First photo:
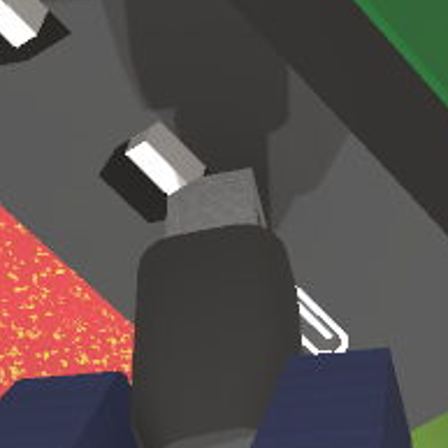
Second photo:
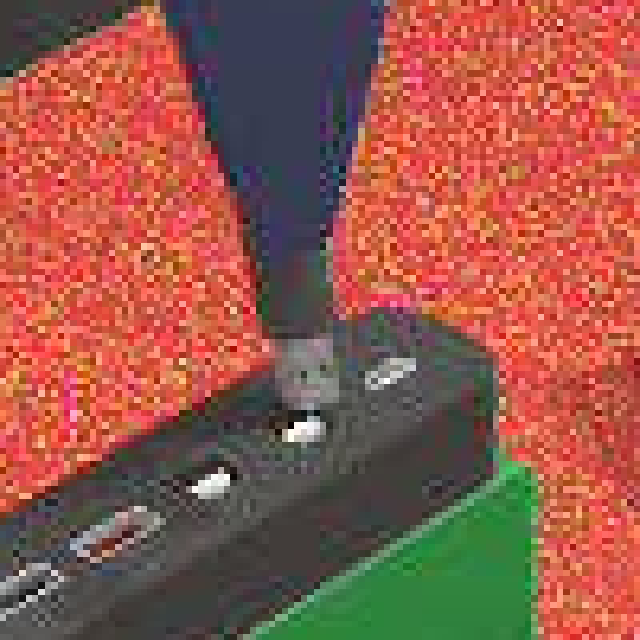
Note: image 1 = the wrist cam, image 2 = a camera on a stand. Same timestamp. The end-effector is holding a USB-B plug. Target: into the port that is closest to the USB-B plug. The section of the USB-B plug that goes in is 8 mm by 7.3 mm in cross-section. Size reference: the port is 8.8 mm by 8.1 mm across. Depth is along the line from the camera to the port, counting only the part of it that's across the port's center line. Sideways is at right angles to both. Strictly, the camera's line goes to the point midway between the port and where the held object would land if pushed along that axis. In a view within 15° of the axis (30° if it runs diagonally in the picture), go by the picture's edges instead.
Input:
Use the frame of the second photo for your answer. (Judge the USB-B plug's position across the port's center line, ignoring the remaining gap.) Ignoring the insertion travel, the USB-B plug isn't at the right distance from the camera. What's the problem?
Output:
It's too far from the camera.
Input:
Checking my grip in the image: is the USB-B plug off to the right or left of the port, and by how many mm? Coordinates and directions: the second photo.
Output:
Right, 2.1 mm
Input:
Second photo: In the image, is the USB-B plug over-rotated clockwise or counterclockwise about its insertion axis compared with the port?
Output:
clockwise
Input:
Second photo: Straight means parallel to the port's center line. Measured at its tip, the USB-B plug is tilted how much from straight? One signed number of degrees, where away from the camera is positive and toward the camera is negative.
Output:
-9°
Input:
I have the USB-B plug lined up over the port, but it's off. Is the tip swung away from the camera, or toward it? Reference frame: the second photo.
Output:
Toward the camera.
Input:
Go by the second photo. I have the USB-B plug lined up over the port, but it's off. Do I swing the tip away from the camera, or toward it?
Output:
Away from the camera.
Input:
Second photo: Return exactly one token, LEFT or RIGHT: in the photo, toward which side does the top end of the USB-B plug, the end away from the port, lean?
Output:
LEFT
